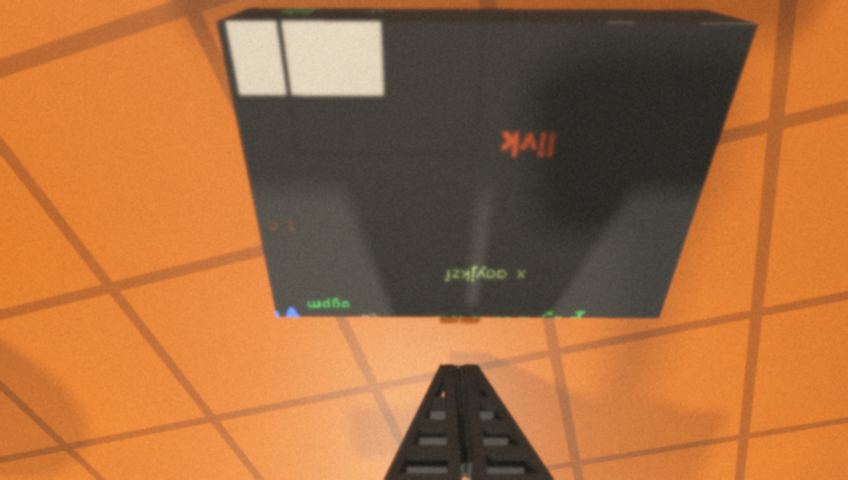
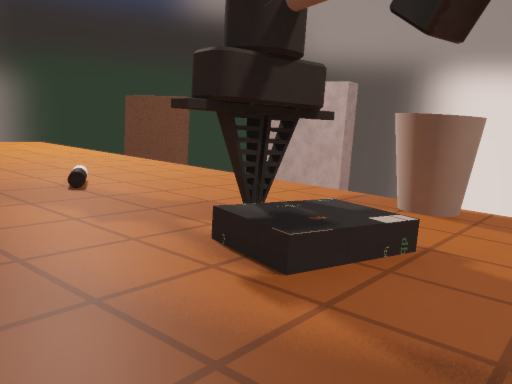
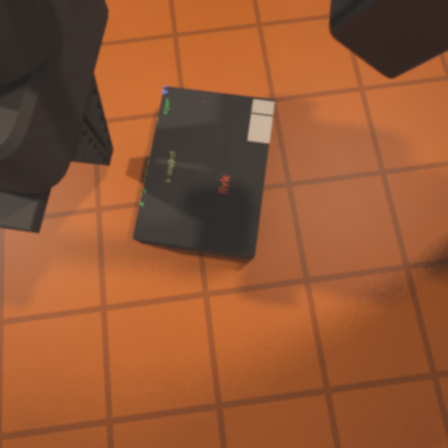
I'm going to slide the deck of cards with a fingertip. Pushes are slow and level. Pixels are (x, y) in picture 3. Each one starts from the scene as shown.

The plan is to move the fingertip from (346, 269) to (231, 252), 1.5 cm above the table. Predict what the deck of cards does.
It slides, and turns clockwise by about 10° (seen from above).

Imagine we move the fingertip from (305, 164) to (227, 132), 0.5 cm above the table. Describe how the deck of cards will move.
It slides, and turns counterclockwise by about 25° (seen from above).

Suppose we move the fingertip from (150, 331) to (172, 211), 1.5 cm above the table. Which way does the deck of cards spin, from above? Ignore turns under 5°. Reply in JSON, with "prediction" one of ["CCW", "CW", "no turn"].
{"prediction": "CW"}

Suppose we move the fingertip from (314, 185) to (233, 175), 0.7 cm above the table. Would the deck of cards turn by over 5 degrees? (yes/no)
no

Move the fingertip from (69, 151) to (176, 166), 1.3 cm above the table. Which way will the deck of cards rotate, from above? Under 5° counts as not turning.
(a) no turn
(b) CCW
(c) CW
a

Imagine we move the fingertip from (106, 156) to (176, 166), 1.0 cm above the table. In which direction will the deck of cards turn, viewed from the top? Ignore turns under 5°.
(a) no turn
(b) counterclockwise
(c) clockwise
a

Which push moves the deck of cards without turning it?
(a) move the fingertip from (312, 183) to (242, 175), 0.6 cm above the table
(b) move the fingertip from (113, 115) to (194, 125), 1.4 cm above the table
(a)

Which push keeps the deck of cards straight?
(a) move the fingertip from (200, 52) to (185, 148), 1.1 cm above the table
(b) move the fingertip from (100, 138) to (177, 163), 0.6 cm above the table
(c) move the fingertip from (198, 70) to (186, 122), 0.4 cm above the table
(b)

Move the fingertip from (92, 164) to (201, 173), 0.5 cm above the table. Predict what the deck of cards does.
It slides along with almost no turn.

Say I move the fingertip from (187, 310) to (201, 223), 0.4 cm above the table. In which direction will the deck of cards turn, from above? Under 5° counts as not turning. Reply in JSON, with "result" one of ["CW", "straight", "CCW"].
{"result": "straight"}
